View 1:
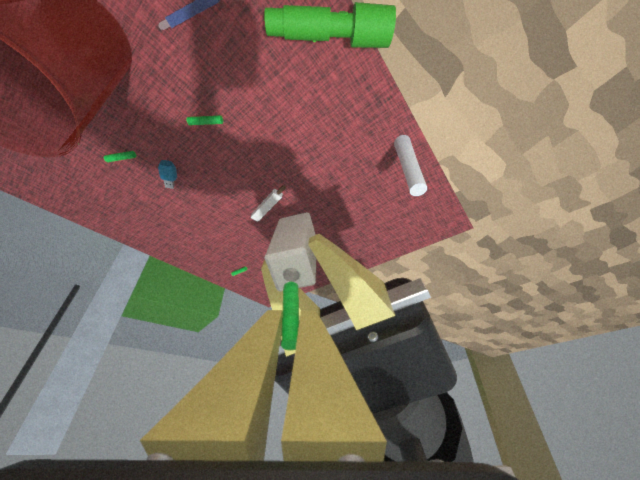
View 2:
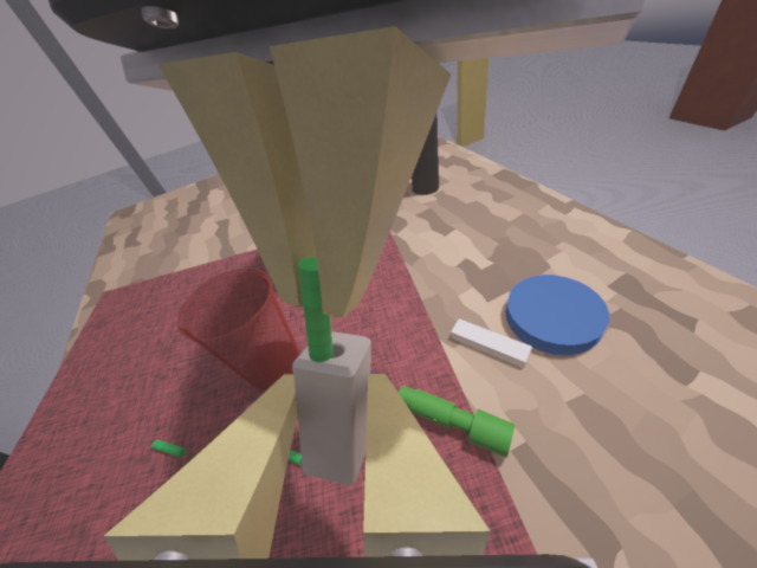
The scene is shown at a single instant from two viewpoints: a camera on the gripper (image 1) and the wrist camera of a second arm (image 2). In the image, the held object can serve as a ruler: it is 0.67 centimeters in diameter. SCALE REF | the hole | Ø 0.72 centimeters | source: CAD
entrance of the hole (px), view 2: (331, 349)
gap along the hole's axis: 1.5 mm
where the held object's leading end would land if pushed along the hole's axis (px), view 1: (291, 285)
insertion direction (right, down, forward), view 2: [-0.02, 0.93, 0.38]

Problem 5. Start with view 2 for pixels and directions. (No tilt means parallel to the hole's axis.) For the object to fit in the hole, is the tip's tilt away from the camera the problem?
Yes

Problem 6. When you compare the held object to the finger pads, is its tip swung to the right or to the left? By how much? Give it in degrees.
5 degrees left

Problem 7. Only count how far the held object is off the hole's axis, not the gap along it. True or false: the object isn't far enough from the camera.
True

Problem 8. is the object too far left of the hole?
yes
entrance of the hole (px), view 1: (291, 276)

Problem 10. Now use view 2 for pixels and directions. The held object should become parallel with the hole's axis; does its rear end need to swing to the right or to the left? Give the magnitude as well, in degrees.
1 degree right
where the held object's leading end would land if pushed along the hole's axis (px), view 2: (321, 358)
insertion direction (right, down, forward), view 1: [0.01, -0.44, 0.90]
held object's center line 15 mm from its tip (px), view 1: (290, 314)
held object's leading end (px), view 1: (290, 287)
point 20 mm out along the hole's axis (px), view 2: (329, 287)
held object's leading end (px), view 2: (320, 353)
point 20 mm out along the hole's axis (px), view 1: (285, 306)
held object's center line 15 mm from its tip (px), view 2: (317, 311)

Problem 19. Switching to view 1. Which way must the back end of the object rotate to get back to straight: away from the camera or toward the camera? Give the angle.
Toward the camera, 8°

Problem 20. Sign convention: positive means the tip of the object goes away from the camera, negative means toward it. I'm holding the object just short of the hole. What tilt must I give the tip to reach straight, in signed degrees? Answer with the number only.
8
